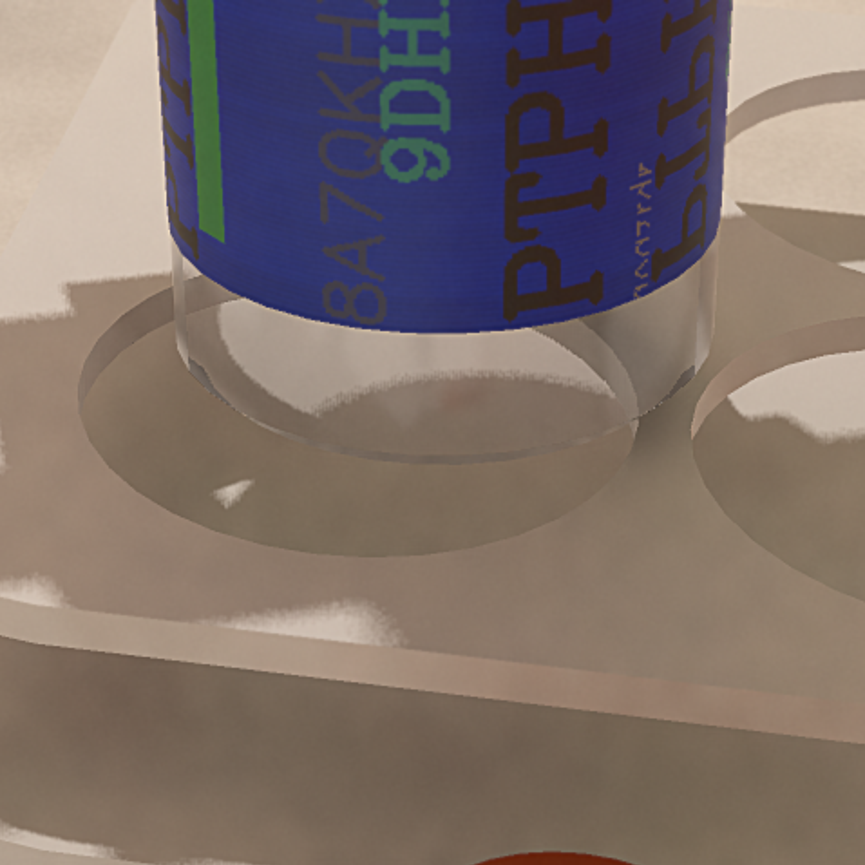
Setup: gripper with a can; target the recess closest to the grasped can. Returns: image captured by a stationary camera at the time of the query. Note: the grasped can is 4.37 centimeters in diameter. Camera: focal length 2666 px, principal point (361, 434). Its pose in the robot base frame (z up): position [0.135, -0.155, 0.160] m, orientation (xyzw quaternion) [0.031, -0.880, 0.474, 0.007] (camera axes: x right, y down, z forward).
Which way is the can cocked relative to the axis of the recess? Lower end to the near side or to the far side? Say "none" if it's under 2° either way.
Near side
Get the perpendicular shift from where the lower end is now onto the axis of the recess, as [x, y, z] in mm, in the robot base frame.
[6.6, 5.9, 0.0]
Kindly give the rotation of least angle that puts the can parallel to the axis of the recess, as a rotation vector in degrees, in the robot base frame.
[-3, -4, 0]
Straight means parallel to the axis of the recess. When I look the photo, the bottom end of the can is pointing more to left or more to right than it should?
right
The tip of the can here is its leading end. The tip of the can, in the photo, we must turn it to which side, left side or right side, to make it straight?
left
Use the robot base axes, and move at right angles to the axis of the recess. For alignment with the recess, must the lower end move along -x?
No
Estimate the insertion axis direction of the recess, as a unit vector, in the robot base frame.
[0.00, 0.00, -1.00]
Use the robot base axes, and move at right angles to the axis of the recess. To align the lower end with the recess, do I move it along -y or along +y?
+y
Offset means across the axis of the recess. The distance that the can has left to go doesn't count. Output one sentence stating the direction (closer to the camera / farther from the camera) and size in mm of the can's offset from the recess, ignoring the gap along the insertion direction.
The can is 5.9 mm farther from the camera.
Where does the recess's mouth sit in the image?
(358, 392)
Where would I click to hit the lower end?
(443, 340)
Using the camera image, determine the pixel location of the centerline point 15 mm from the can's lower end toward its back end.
(443, 172)
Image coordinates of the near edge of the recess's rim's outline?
(345, 556)
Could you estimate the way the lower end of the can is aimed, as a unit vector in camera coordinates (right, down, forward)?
[0.02, 0.86, 0.50]
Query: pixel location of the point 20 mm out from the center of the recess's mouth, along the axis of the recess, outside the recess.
(369, 171)
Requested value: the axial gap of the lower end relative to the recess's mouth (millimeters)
1.7
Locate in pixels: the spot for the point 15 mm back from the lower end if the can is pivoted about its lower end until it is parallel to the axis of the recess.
(454, 177)
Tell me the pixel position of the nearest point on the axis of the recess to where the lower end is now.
(359, 373)
